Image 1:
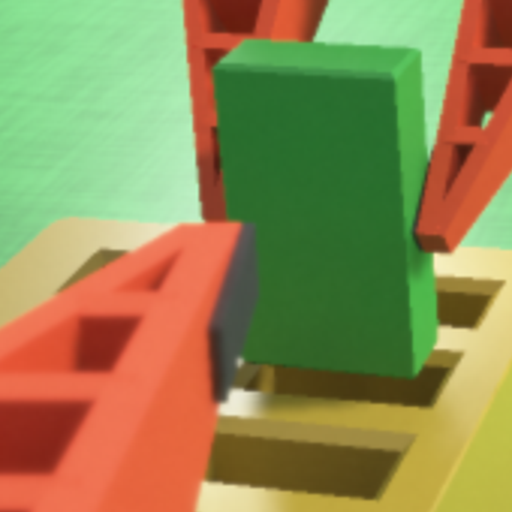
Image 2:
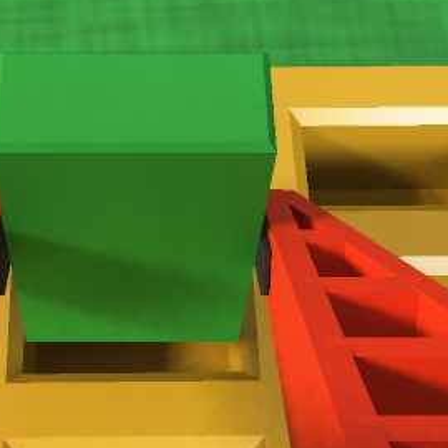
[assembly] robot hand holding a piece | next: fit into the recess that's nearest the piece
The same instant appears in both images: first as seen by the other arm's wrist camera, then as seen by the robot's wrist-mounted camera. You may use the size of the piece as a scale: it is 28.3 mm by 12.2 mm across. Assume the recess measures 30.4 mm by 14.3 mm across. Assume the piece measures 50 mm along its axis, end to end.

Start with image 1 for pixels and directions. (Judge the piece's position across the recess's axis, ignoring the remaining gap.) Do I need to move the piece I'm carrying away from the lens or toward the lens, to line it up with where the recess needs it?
I need to move it away from the lens.
